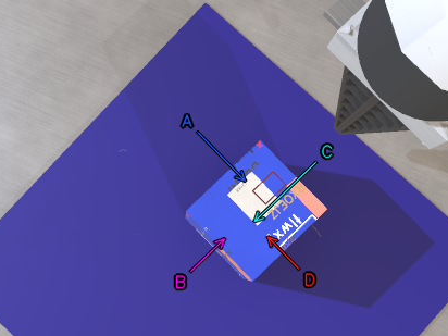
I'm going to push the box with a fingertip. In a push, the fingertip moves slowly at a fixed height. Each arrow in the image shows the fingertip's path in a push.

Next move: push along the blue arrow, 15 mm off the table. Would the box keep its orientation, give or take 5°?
No.
